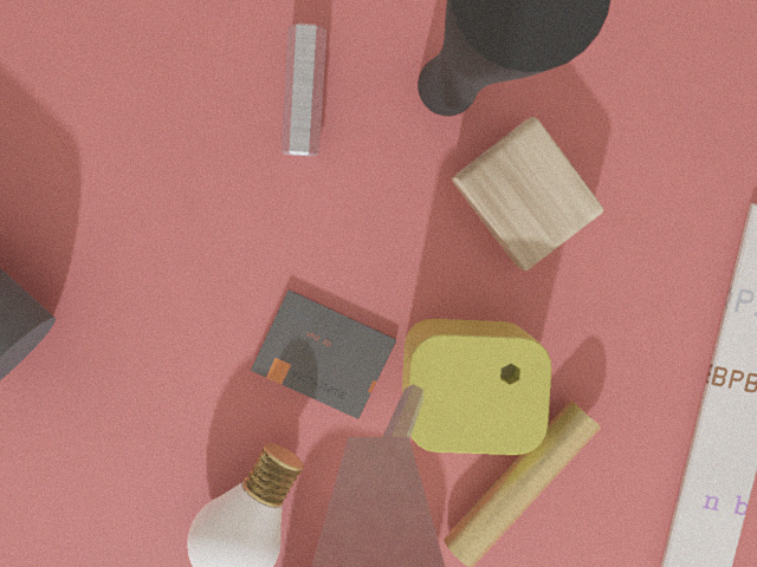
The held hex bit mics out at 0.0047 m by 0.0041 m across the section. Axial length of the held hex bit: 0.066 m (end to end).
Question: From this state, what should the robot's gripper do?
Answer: Tilt the held hex bit's rear end 10° right, pivoting on its leading end. Twist it 3° clockwise, as seen from its rear end. Move the held hex bit 24.8 mm right. Then push it straight in.

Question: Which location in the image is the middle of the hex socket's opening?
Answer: [510, 374]

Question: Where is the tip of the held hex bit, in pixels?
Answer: [414, 394]

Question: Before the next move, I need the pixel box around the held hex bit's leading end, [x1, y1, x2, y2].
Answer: [404, 384, 423, 404]

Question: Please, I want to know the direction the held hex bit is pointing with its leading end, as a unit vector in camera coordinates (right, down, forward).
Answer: [0.14, -0.11, 0.98]

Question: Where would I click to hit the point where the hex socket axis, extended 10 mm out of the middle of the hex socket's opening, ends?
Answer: [518, 383]

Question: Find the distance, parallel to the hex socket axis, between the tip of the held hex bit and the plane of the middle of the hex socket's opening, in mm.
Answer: 20.5 mm

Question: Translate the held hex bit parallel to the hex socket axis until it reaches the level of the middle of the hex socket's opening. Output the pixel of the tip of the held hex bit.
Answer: [407, 373]
